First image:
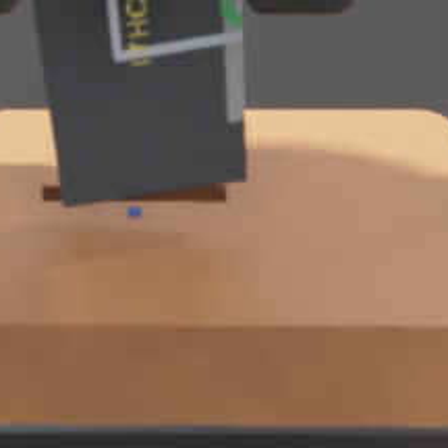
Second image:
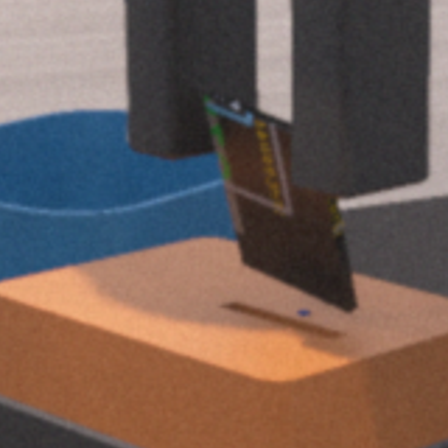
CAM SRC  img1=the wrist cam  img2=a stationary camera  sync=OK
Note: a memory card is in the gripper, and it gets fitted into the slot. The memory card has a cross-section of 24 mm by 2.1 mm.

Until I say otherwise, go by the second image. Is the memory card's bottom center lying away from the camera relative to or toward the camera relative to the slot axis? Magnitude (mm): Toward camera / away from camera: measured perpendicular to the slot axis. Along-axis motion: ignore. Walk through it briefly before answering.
The second image: bottom at (299, 286), slot at (281, 320)
The first image: bottom at (153, 193), slot at (133, 193)
Let g be the gap along the axis, d the offset away from the second image's camera, and s the offset to the right in the second image
s ≈ 2.8 mm
In the second image it looks 5.3 mm out along the axis: 0.96 g + 0.28 d = 5.3
In the first image it looks 2.6 mm across the axis (right is positive): 0.77 d - 0.64 s = 2.6
Solving: g = 3.9 mm, d = 5.7 mm
Final answer: away, 5.7 mm

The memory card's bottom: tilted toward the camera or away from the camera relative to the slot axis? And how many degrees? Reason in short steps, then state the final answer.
If it were straight, the memory card would be seen about 74° from end-on
It's seen about 54° from end-on
Its rear end leans 74 - 54 = 20° toward the camera, so its bottom points away from the camera
Final answer: away, 20°

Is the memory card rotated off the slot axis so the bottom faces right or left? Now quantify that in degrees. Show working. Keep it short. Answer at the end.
Bottom at (299, 286)
30 mm back along its center line: (266, 127)
If it were straight, that would be at (298, 98)
The difference has a component of 32.2 px left
At about 6.63 px/mm, that's 32.2 / 6.63 = 4.9 mm
Its rear end leans asin(4.9 / 30) = 9° that way, so its bottom points right
Final answer: right, 9°

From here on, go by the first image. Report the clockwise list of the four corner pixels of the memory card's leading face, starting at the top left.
(64, 204), (245, 177), (247, 180), (63, 208)

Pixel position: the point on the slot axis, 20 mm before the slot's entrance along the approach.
(142, 38)

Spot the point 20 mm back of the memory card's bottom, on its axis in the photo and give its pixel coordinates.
(137, 13)

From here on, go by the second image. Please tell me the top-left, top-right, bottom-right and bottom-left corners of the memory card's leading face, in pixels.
(242, 265), (251, 259), (358, 308), (349, 315)

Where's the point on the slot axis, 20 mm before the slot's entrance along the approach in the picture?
(280, 194)

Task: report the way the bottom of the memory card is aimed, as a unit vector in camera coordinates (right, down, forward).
[0.11, 0.79, 0.61]

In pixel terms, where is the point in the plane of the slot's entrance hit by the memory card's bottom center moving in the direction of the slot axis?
(299, 309)

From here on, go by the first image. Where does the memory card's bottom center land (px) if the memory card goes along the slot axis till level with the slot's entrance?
(151, 219)

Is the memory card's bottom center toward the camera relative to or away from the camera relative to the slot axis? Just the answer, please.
toward

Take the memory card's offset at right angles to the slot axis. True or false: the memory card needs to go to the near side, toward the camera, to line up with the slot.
False

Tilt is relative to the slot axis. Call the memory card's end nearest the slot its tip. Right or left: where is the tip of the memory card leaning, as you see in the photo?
right
